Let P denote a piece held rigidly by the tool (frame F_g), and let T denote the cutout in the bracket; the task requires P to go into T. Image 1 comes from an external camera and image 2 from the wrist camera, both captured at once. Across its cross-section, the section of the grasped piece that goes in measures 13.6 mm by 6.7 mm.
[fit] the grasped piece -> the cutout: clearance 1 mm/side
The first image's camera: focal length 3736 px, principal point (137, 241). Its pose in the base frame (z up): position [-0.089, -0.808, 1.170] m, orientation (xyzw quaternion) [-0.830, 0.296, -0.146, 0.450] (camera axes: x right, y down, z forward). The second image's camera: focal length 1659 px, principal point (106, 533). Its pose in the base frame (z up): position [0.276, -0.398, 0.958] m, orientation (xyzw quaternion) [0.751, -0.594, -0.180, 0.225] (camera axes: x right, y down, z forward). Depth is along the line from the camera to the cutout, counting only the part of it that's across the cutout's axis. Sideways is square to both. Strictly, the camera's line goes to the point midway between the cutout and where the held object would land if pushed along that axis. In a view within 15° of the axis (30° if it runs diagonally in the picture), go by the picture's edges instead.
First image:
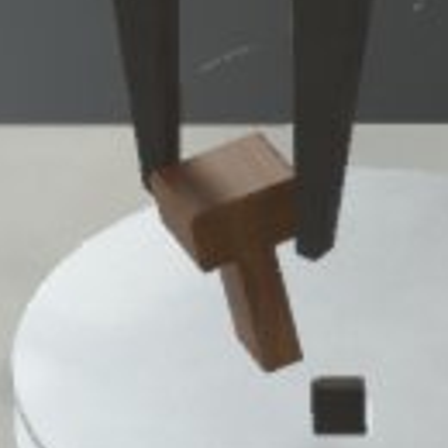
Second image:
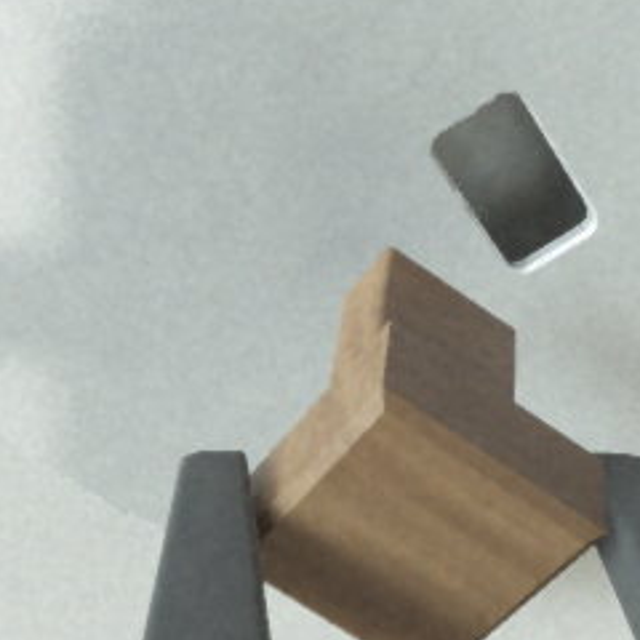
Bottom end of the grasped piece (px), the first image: (270, 347)
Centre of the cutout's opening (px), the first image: (340, 405)
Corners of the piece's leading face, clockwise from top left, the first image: (235, 336), (273, 321), (304, 359), (266, 374)
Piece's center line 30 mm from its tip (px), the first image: (228, 187)
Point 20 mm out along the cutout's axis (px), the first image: (340, 302)
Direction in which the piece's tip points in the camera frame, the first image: [0.23, 0.84, 0.50]
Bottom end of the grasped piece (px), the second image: (429, 315)
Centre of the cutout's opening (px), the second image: (515, 185)
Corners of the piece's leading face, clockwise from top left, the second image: (389, 244), (518, 331), (468, 383), (341, 299)
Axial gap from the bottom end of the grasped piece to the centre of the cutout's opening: 0.0117 m
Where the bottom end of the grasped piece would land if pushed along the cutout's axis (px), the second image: (409, 258)
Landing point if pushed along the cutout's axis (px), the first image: (270, 407)

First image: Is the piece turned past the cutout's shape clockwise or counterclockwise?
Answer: counterclockwise

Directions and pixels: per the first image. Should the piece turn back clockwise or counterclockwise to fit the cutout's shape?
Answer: clockwise

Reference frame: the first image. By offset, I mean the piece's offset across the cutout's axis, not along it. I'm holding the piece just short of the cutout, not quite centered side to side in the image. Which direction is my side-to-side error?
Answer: Leftward.

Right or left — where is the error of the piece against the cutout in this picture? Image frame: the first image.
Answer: Left

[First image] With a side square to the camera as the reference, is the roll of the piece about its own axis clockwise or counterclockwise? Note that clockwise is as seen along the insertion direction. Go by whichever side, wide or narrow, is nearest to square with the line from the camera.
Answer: Counterclockwise

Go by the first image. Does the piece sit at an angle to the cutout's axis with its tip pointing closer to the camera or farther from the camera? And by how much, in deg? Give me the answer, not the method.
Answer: Closer, 2 deg

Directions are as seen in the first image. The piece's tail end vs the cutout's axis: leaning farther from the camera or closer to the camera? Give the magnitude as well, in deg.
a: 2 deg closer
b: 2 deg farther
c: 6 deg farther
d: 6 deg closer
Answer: b

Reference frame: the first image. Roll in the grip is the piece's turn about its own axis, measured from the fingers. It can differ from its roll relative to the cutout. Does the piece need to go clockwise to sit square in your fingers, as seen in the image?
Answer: No

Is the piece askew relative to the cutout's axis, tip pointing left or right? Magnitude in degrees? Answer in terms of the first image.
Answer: Right, 12 deg

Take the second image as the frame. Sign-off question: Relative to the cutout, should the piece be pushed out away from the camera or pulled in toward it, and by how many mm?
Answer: In toward the camera, 2.1 mm

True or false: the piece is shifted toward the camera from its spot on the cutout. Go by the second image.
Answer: False
